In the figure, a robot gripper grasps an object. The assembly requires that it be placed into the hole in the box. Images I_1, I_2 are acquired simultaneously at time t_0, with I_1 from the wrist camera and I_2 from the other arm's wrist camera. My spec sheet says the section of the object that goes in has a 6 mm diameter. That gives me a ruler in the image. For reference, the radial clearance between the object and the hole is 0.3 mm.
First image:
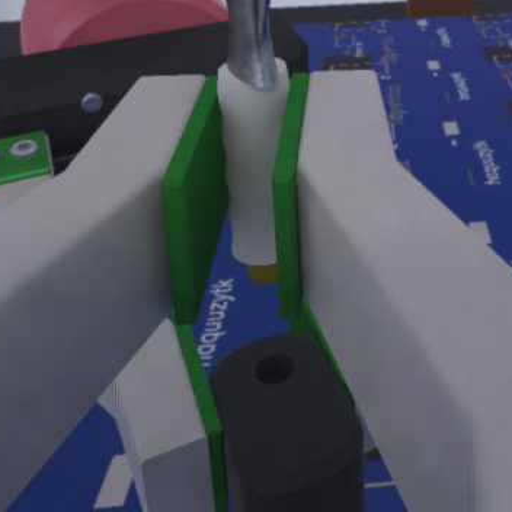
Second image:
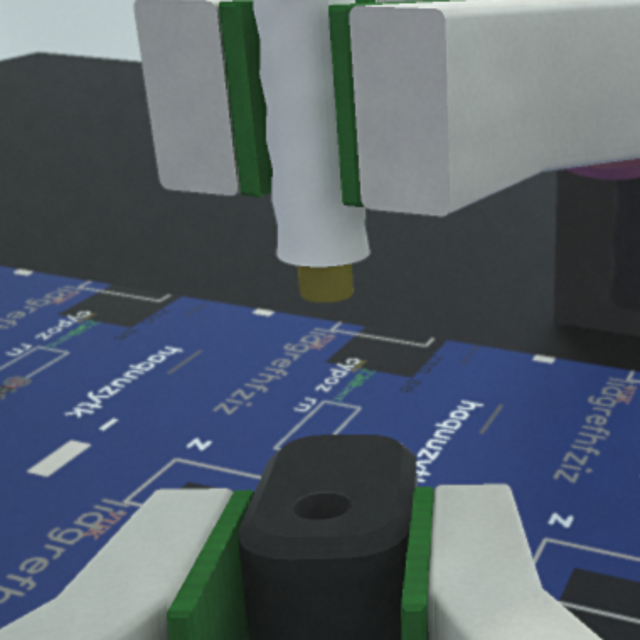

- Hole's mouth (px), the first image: (274, 367)
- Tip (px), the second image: (327, 294)
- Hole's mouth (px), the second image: (322, 504)
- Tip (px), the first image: (268, 272)
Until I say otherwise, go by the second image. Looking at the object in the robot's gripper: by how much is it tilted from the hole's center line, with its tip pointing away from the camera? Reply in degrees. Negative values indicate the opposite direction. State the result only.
+3
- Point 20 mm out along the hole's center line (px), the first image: (267, 270)
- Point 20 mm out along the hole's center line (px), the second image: (311, 346)
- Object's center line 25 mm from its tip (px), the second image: (309, 65)
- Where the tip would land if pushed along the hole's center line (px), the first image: (277, 395)
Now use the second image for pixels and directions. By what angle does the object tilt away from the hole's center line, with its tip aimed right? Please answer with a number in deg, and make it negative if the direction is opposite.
+1
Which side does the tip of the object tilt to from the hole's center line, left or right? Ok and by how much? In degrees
Right, 1°
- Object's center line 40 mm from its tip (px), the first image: (249, 26)
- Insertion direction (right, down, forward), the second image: [-0.03, 0.92, 0.38]
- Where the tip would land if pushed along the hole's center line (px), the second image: (338, 482)
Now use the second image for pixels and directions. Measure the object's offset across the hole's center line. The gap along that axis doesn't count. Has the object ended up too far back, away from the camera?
Yes
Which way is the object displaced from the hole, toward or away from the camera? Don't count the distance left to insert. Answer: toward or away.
away
